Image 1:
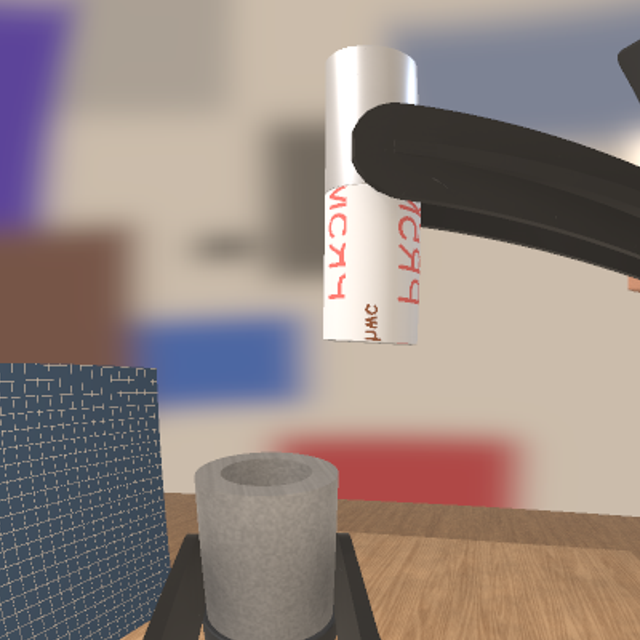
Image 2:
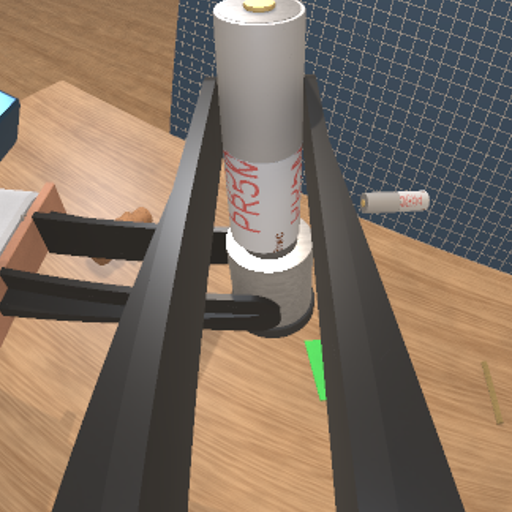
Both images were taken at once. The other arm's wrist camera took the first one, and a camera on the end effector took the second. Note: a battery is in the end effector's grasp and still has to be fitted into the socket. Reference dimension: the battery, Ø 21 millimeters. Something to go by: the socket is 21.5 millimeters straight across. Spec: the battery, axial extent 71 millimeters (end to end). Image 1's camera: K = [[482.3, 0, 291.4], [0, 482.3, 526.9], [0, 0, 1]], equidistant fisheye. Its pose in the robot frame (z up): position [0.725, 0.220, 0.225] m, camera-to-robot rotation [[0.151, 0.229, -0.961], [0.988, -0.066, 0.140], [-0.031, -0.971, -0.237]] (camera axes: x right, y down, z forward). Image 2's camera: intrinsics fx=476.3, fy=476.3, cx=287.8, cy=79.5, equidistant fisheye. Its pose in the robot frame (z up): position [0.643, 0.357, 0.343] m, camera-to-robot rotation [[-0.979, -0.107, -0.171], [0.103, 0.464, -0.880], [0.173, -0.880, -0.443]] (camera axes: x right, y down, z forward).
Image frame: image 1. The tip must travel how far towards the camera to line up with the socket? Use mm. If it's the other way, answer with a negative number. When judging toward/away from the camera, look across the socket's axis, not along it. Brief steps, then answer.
Image 1: tip at [370, 342], socket at [266, 471]
Image 2: tip at [265, 228], socket at [269, 238]
Let g be the gap along the axis, d the offset away from image 1's camera, and s the offset to the right in image 1
s ≈ 23.2 mm
In image 1 it looks 28.6 mm out along the axis: 0.95 g + 0.3 d - 0.03 s = 28.6
In image 2 it looks -1.1 mm across the axis (right is positive): 0.99 d - 0.17 s = -1.1
Solving: g = 29.9 mm, d = 2.9 mm
=> 2.9
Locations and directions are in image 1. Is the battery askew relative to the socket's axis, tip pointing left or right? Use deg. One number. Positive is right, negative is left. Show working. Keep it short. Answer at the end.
Tip at [370, 342]
50 mm back along its center line: [372, 134]
If it were straight, that would be at [370, 133]
The difference has a component of 2.7 px right
At about 4.5 px/mm, that's 2.7 / 4.5 = 0.6 mm
Its tail end leans asin(0.6 / 50) = 1° that way, so its tip points left
=> -1
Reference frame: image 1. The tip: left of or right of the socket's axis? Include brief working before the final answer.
Tip at [370, 342], socket at [266, 471]
Gap along the axis ≈ 29.8 mm
Pushed straight in, it lands at [365, 469]
Its miss has a component of 99.3 px right
Scale that way ≈ 4.27 px/mm
Offset = 99.3 / 4.27 = 23.3 mm
=> right
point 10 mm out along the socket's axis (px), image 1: [265, 429]
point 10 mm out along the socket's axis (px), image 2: [268, 220]
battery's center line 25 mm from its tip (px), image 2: [263, 165]
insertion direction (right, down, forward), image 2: [0.01, 0.88, 0.47]
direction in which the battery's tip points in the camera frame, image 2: [-0.01, 0.88, 0.48]
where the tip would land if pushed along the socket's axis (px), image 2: [268, 286]
